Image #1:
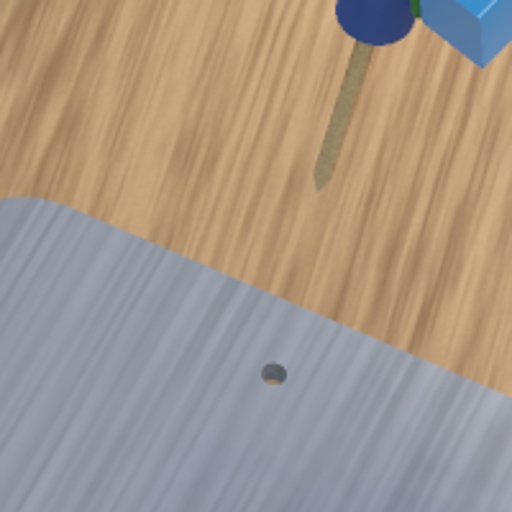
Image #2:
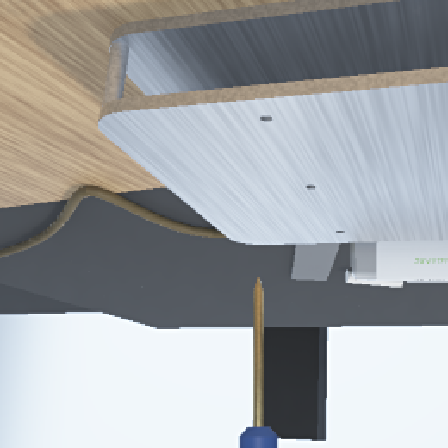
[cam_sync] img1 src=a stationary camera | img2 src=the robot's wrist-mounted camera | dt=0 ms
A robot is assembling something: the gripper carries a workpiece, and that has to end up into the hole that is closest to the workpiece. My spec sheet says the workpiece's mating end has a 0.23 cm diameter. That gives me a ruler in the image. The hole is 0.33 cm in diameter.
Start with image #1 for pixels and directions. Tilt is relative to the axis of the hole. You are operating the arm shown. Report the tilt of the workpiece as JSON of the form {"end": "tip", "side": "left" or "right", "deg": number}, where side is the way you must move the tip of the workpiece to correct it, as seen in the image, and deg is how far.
{"end": "tip", "side": "right", "deg": 3}
